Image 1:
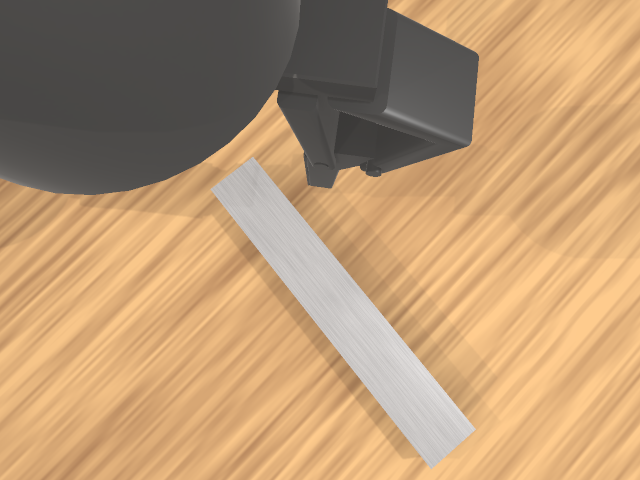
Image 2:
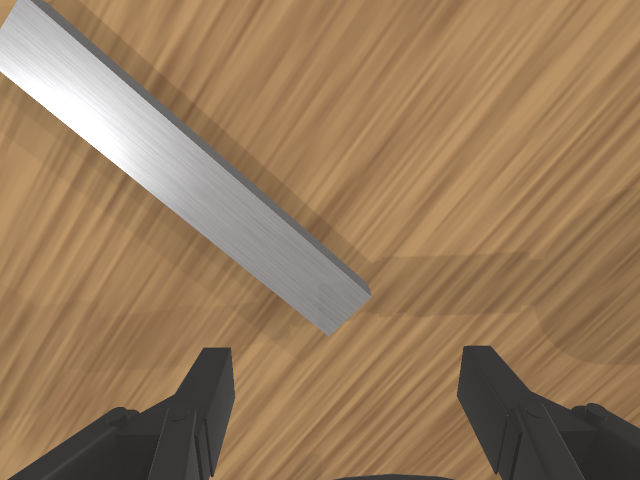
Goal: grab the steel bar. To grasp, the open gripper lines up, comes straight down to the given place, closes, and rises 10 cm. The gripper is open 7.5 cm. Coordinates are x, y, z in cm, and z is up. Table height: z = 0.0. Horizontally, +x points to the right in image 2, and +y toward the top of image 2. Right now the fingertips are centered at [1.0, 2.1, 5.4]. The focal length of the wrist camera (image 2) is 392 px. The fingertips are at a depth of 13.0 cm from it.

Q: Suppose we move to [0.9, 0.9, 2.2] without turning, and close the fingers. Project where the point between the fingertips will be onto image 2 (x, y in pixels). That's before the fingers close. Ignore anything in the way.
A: [338, 346]

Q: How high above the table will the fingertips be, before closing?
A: 2.2 cm

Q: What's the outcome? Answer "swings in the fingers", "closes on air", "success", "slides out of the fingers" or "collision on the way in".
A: closes on air

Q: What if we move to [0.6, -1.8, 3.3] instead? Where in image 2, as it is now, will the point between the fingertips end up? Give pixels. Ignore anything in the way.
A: [329, 418]

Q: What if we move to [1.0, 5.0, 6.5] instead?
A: [352, 311]
